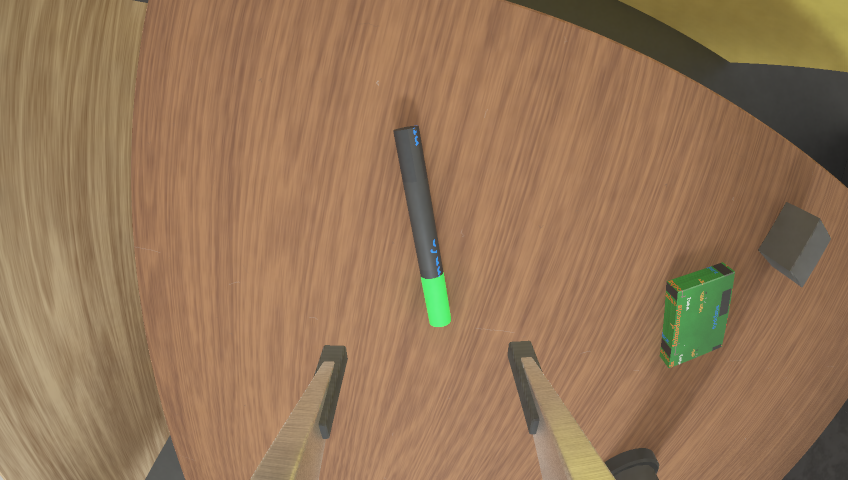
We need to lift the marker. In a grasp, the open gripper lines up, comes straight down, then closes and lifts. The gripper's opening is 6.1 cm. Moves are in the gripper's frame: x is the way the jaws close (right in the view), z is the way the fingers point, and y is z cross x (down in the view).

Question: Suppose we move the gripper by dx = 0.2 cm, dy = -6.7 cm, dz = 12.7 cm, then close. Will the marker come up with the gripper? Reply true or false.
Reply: true
